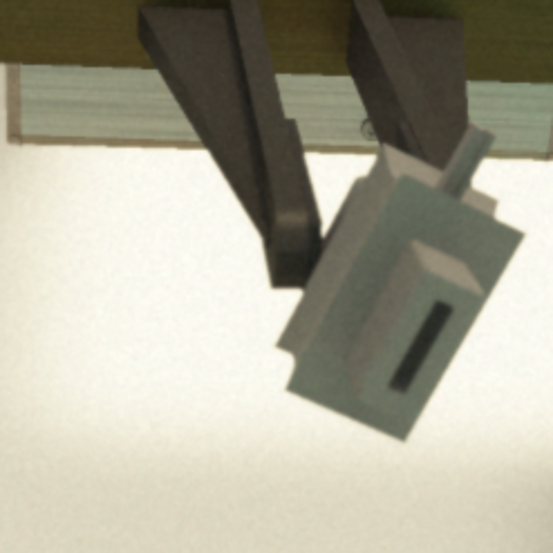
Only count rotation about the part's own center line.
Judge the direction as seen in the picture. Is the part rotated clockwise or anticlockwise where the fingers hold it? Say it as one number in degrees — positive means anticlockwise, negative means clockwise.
-24.1
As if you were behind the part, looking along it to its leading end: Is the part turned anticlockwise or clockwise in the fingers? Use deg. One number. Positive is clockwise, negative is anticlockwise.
-24.1
